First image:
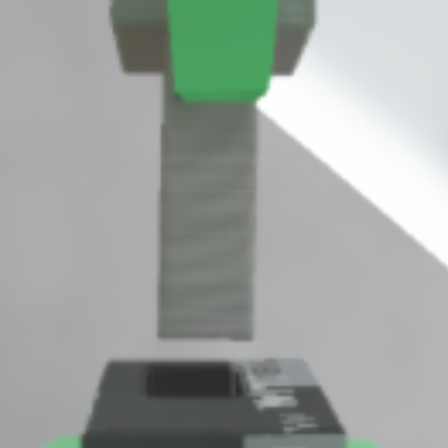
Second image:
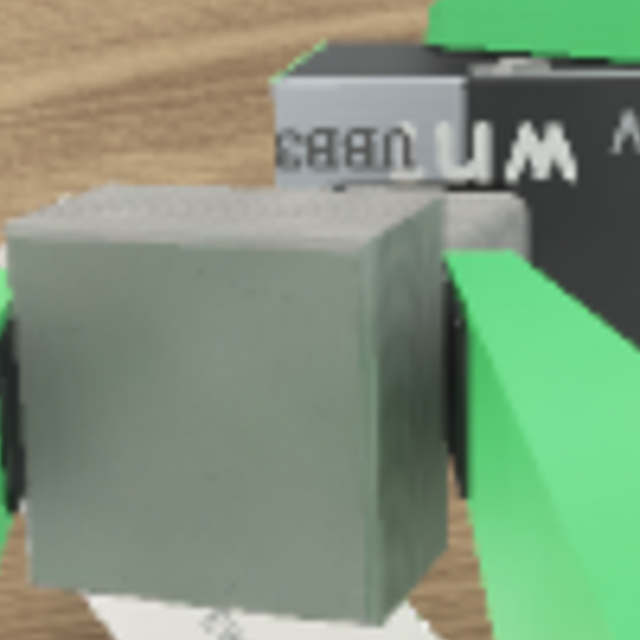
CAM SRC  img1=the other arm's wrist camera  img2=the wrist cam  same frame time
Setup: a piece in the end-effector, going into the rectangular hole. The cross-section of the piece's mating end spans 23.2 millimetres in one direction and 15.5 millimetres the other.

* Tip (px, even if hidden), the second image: (432, 255)
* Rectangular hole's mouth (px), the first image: (193, 379)

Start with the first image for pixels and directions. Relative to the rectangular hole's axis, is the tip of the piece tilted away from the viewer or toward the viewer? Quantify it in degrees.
Toward, 11°

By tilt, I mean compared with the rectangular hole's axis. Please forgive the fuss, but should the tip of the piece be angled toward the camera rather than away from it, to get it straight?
No

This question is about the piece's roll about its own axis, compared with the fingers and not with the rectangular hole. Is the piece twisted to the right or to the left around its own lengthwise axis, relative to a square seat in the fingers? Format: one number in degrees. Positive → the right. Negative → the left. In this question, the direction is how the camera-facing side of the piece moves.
0
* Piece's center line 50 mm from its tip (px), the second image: (277, 362)
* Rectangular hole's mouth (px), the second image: (417, 256)
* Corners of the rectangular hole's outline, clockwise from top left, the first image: (148, 364), (238, 364), (246, 396), (142, 396)
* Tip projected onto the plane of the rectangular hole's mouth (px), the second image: (438, 241)
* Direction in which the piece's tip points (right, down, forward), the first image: [-0.02, 1.00, 0.05]

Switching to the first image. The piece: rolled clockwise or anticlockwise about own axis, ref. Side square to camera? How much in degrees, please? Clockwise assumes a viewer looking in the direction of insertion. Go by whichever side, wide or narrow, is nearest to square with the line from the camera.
Anticlockwise, 1°
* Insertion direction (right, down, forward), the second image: [0.17, -0.24, 0.96]
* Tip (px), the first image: (204, 339)
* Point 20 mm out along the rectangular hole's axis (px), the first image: (193, 262)
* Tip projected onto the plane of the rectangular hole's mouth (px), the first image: (204, 382)

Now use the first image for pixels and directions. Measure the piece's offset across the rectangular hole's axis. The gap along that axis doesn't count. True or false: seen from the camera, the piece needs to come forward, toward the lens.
False

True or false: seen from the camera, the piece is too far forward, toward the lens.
True
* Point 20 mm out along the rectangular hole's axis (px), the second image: (397, 296)
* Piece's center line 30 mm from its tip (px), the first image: (207, 161)

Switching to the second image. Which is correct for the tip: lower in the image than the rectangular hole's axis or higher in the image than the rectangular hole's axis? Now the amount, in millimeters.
Higher, 2 mm

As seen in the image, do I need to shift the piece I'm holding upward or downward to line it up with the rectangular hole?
downward

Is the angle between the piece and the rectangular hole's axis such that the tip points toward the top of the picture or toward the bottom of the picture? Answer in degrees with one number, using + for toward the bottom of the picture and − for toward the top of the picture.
1
